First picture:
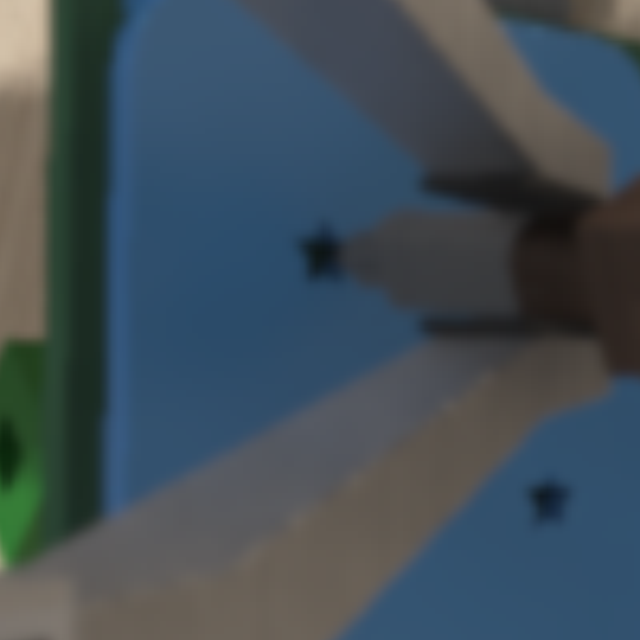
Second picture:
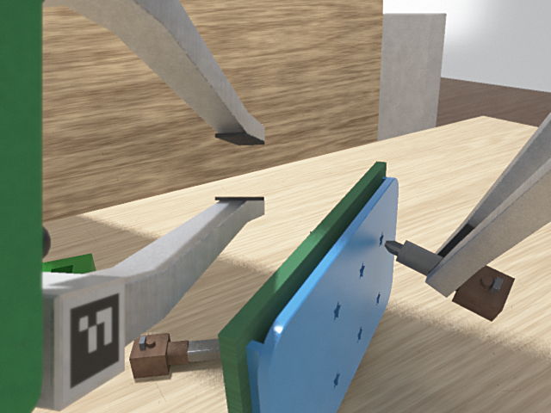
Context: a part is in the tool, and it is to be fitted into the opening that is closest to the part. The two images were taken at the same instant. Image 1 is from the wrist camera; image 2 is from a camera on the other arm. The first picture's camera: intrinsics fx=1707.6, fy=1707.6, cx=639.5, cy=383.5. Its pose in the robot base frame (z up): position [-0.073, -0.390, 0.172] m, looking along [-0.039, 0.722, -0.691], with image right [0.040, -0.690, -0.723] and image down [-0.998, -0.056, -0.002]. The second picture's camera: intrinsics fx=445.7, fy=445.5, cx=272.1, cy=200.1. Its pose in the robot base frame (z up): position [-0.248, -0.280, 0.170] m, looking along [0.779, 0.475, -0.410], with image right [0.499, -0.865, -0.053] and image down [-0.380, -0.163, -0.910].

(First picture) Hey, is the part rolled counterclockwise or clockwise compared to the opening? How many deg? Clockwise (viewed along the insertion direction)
27 deg counterclockwise
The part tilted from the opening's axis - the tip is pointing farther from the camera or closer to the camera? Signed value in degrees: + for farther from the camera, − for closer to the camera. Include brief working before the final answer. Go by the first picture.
If it were straight, the part would be seen about 34° from end-on
It's seen about 50° from end-on
Its rear end leans 50 - 34 = 16° farther from the camera, so its tip points closer to the camera
So: -16
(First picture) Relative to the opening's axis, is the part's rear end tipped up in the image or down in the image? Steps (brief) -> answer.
Tip at x=344, y=255
30 mm back along its center line: x=572, y=269
If it were straight, that would be at x=518, y=247
The difference has a component of 25.9 px down in the image
At about 10.03 px/mm, that's 25.9 / 10.03 = 2.6 mm
Its rear end leans asin(2.6 / 30) = 5° that way, so its tip points up in the image
So: Down
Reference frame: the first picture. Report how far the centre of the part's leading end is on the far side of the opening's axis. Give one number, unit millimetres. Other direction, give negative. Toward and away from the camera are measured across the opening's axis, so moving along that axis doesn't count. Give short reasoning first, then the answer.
The first picture: tip at x=344, y=255, opening at x=324, y=255
The second picture: tip at x=385, y=242, opening at x=381, y=239
Let g be the gap along the axis, d the offset away from the first picture's camera, and s the offset downward in the first picture
s ≈ 0.2 mm
In the first picture it looks 2.2 mm out along the axis: 0.55 g + 0.84 d = 2.2
In the second picture it looks 2.1 mm out along the axis: 0.98 g + 0.13 d - 0.18 s = 2.1
Solving: g = 2.0 mm, d = 1.3 mm
So: 1.3
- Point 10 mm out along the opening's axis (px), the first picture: x=377, y=252
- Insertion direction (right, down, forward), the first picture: [-0.69, -0.03, 0.72]
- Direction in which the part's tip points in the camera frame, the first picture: [-0.86, -0.09, 0.50]
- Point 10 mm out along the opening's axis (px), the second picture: x=403, y=243
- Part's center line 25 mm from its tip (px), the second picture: x=437, y=268
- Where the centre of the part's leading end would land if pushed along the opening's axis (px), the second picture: x=381, y=241
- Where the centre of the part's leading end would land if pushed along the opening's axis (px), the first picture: x=334, y=256
